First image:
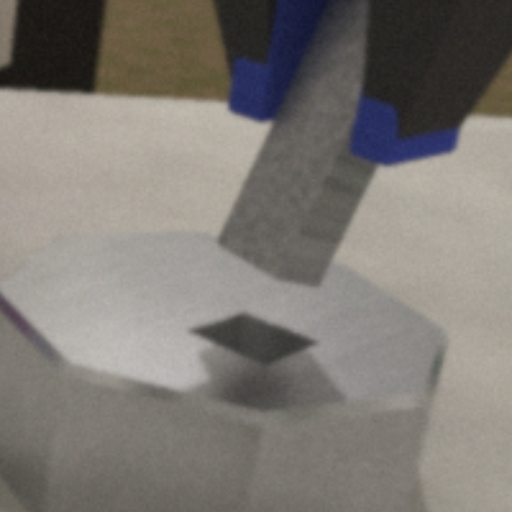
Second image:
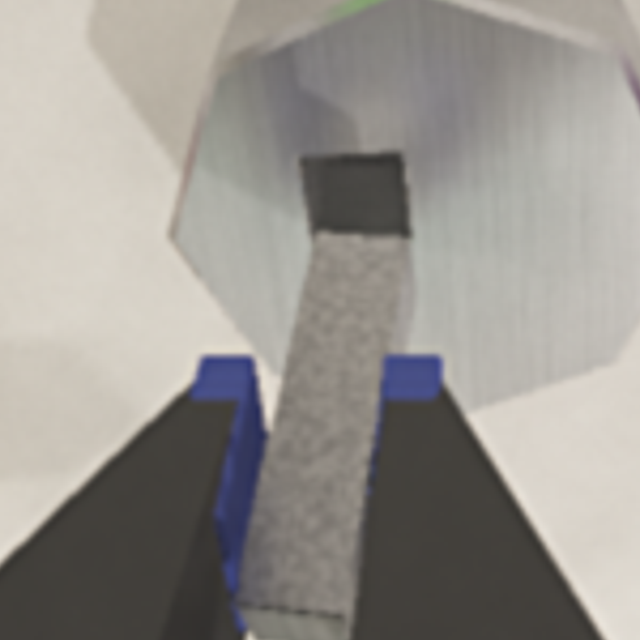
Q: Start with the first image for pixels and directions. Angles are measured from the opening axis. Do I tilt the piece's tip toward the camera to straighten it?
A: No.
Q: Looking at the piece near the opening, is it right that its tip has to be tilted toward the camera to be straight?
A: No
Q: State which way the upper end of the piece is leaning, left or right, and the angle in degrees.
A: Right, 15.2 degrees
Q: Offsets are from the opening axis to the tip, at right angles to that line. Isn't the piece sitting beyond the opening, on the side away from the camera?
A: Yes
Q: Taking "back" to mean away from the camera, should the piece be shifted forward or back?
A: forward
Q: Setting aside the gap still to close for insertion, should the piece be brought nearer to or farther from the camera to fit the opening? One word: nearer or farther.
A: nearer
